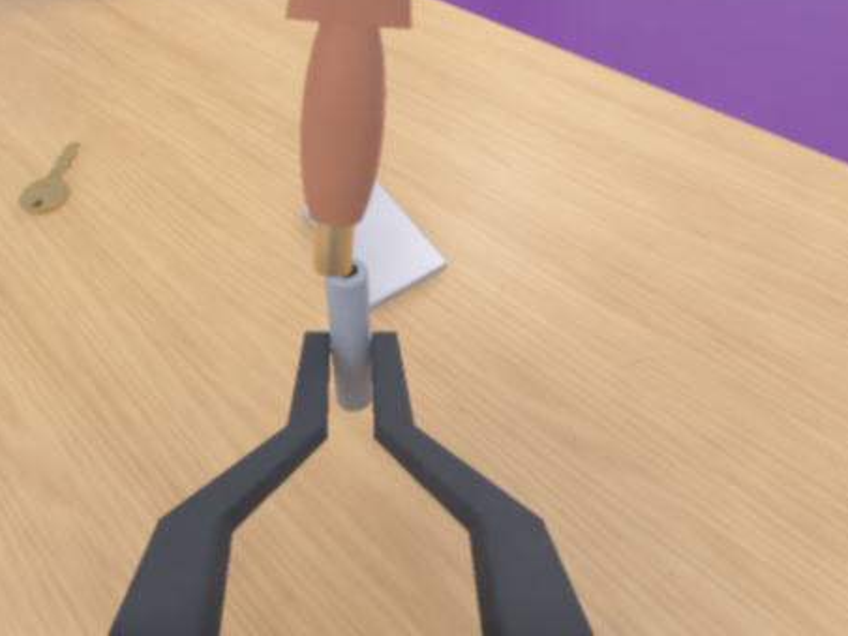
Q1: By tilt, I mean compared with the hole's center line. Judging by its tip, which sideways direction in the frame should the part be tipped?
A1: Right
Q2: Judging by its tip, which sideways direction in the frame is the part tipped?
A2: Left
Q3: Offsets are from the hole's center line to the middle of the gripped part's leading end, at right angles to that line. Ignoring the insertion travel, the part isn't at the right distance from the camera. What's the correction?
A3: Move it farther from the camera.
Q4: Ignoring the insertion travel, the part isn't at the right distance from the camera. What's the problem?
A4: It's too close to the camera.
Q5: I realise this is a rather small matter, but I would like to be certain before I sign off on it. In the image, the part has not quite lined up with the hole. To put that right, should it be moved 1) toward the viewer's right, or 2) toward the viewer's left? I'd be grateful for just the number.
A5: 1
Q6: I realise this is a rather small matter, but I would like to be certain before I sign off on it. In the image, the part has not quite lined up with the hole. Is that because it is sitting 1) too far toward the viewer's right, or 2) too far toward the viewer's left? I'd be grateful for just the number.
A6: 2
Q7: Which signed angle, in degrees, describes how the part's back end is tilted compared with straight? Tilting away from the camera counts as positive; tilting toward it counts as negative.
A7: +13.3°
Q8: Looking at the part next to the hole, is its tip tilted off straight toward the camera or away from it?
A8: Its tip is tilted off toward the camera.
